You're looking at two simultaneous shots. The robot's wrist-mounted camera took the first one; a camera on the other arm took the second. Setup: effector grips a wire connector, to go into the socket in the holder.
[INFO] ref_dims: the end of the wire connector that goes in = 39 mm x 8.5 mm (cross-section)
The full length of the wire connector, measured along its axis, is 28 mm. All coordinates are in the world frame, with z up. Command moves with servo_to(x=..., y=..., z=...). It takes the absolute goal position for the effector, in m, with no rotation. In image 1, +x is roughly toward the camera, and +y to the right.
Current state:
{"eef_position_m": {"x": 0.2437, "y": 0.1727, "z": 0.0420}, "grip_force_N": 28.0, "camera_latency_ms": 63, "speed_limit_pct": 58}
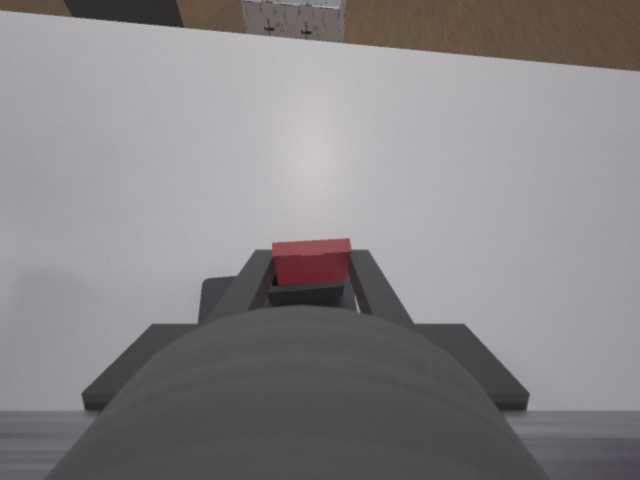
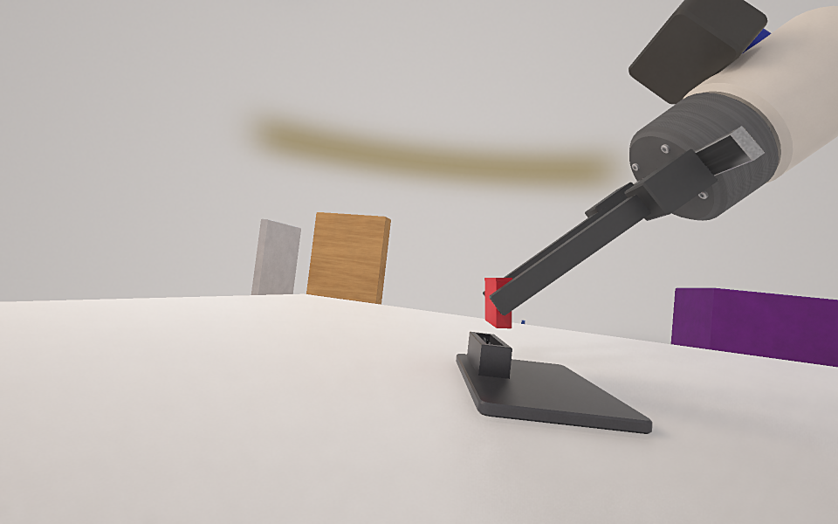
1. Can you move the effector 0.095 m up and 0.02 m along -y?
servo_to(x=0.2437, y=0.1527, z=0.1370)

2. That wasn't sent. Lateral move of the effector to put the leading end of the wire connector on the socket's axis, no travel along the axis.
servo_to(x=0.2398, y=0.1678, z=0.0420)
